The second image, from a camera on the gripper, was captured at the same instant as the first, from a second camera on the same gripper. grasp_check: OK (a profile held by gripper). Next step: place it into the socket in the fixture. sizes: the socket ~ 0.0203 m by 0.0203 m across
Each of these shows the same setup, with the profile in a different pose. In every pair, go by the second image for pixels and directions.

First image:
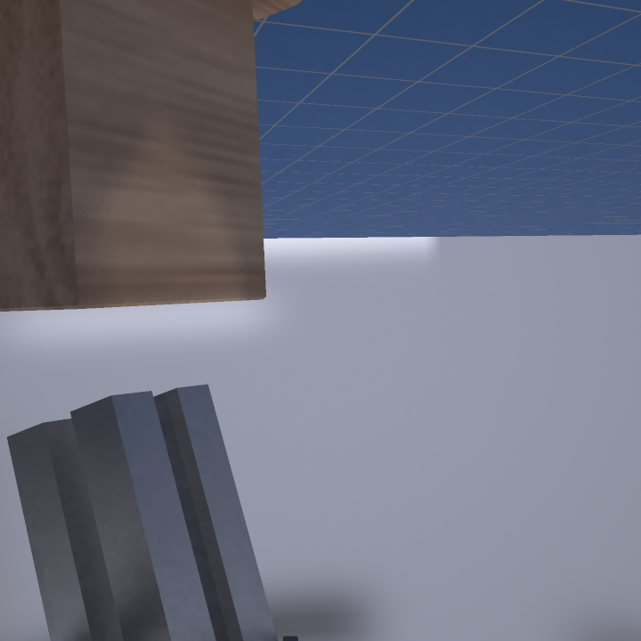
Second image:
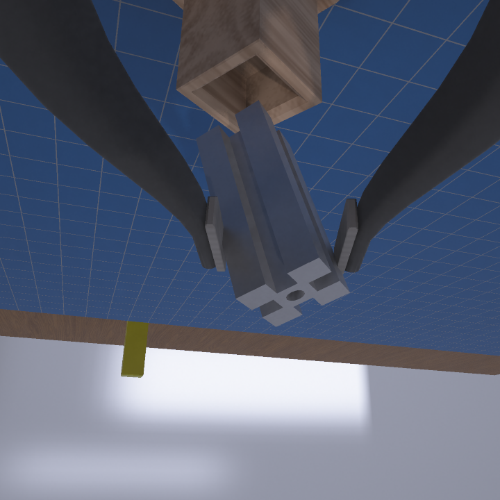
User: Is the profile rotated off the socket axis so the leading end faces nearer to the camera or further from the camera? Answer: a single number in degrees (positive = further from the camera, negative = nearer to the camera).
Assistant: +13

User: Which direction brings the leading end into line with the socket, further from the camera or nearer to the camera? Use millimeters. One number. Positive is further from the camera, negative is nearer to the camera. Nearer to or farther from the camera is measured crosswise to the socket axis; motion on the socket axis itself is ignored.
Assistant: -1.3

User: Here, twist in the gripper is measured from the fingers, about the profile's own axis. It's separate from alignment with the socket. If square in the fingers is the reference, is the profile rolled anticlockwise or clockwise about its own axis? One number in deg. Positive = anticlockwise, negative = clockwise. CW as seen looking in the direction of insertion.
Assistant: +27

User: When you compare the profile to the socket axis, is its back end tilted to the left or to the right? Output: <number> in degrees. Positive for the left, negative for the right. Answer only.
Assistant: -14

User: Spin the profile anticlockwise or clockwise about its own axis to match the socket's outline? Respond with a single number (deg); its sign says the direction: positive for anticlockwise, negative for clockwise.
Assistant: +11

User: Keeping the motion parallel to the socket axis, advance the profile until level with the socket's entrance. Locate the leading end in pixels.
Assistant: [245, 99]

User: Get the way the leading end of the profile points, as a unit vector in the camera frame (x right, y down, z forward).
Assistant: [-0.23, -0.79, 0.57]

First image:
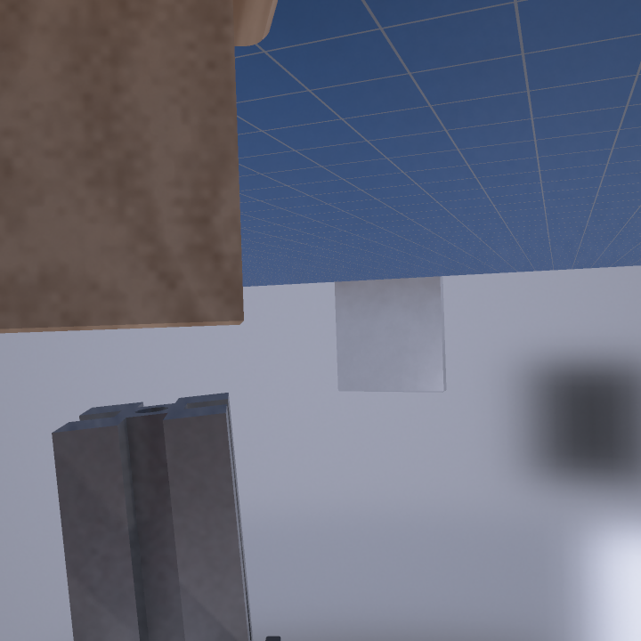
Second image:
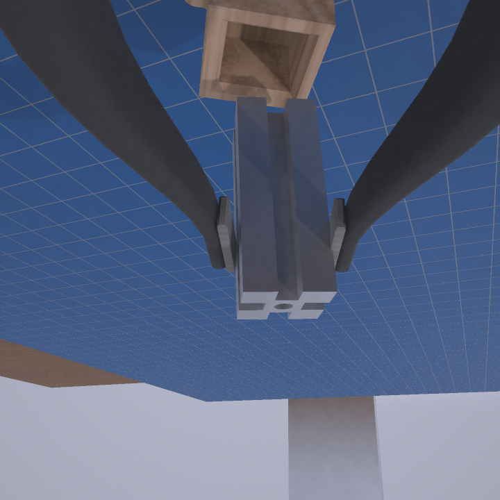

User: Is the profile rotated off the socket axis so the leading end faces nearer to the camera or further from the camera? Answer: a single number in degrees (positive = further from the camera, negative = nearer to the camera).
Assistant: -1

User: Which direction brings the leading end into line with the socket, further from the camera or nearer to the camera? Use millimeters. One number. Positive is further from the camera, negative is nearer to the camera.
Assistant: -9.7

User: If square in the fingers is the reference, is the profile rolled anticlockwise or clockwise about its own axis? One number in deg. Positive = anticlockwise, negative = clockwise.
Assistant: -8

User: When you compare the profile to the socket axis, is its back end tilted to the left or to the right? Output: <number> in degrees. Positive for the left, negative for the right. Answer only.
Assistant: -4

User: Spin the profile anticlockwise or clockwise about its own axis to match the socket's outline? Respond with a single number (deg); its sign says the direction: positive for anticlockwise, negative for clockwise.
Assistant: -4

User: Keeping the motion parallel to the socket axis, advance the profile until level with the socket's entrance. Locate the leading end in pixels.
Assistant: [271, 91]

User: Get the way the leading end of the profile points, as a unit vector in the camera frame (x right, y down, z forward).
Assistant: [-0.04, -0.91, 0.41]

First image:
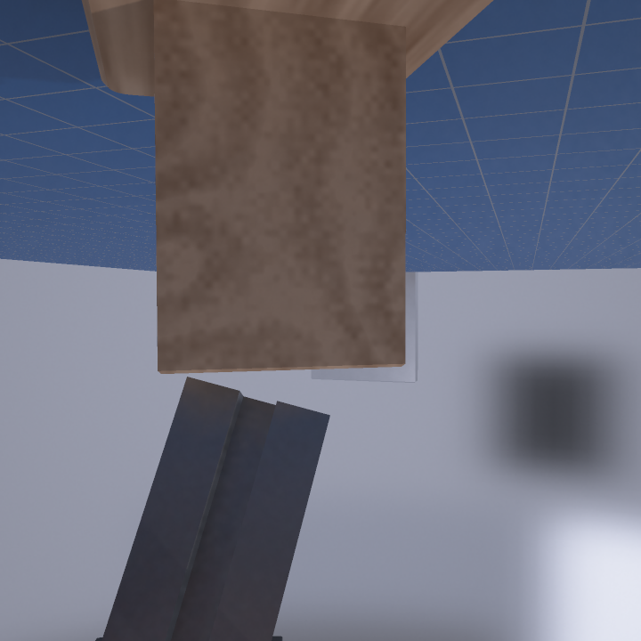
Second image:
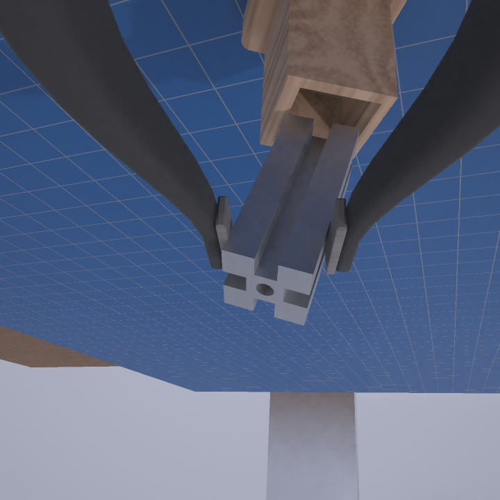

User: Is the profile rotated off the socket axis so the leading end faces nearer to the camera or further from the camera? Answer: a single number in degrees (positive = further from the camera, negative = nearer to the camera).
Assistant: +18

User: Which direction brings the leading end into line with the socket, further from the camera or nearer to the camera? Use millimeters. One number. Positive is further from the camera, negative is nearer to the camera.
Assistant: -2.9

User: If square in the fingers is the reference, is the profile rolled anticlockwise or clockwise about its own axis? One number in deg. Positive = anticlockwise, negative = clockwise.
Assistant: -2

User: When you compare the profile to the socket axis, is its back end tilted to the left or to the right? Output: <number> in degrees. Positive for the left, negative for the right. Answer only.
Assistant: +13

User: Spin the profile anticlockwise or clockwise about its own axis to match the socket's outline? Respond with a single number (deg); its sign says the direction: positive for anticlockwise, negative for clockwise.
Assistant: -15

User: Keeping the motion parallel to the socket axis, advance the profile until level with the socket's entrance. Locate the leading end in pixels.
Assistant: [319, 130]

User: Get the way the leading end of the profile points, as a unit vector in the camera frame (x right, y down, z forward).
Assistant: [0.32, -0.73, 0.61]

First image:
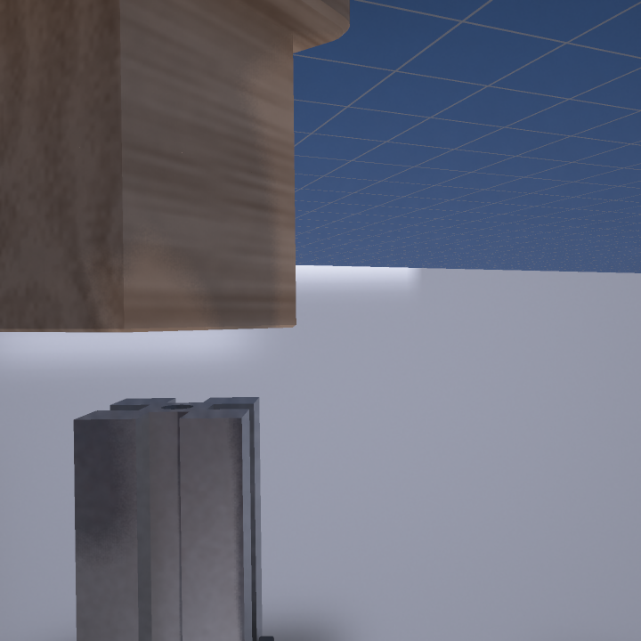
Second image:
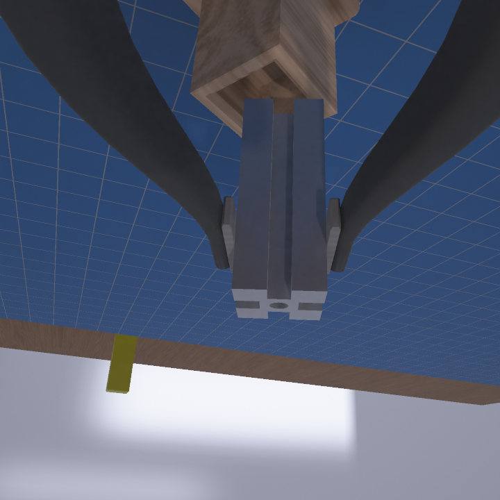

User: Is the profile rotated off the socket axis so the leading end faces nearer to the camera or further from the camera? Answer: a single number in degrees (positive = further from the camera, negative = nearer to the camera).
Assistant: 0

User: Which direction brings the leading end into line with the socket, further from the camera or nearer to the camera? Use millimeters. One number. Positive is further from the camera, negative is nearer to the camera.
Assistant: +3.9

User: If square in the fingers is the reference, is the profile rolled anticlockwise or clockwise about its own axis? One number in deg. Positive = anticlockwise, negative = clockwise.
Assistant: 0

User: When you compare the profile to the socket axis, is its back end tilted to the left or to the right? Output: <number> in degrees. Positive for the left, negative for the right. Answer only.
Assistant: 0

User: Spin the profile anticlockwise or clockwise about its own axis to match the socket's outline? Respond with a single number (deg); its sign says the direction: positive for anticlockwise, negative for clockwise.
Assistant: +34

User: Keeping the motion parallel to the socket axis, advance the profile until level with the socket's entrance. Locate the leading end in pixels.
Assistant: [283, 95]

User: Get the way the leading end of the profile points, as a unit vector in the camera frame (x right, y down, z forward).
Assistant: [0.05, -0.90, 0.42]
